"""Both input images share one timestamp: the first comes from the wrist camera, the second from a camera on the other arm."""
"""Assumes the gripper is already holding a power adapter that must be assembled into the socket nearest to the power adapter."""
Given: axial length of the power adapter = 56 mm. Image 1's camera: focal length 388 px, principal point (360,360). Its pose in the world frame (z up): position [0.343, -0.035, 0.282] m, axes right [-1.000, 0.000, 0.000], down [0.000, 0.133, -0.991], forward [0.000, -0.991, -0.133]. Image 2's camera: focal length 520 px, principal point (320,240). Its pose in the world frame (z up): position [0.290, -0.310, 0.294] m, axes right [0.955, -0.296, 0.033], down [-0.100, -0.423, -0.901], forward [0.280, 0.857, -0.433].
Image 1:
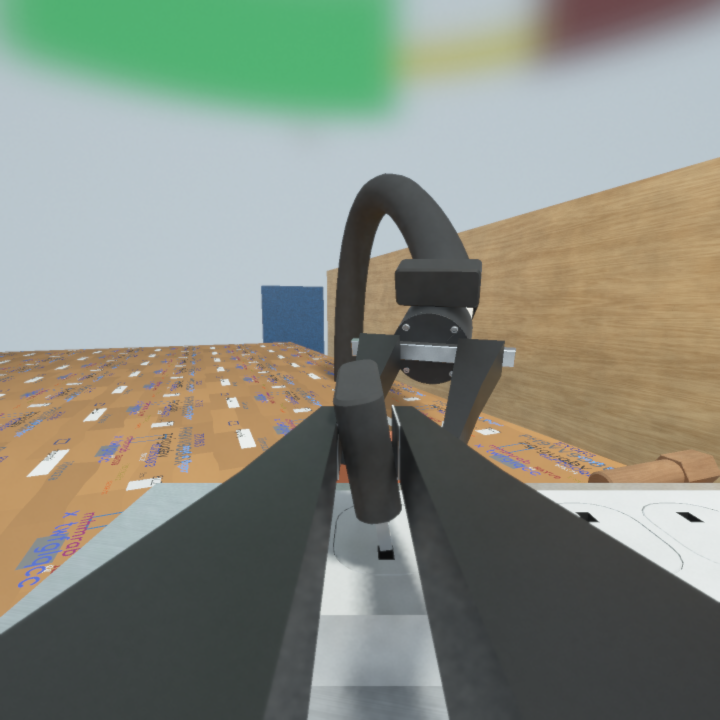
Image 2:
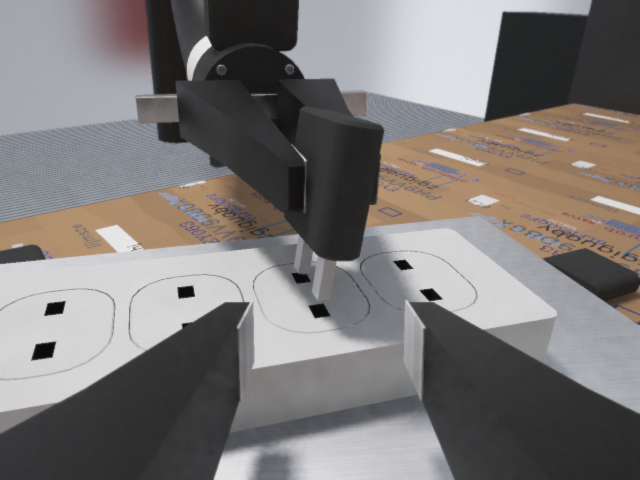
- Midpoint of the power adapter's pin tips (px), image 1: (383,523)
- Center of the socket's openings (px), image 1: (383,533)
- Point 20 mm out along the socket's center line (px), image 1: (384,480)
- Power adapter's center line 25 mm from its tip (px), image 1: (372,461)
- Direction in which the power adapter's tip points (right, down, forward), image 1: [0.17, 0.96, 0.24]
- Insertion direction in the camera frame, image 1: [0.00, 0.99, 0.13]
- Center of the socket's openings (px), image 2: (309,293)
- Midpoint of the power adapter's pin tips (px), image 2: (310,283)
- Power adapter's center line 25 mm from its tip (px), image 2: (322,212)
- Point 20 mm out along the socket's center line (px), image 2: (311,240)
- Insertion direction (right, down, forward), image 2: [-0.03, 0.90, 0.43]
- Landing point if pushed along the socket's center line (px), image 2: (309,293)
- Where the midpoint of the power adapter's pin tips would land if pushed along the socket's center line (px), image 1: (383,533)

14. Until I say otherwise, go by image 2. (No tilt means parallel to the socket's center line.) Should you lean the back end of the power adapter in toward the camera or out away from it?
toward

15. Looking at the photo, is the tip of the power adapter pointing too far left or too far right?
It's pointing too far left.

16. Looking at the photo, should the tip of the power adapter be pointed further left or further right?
It should be pointed further right.

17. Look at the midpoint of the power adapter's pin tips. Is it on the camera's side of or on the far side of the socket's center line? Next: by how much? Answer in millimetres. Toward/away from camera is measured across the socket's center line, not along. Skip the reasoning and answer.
0 mm
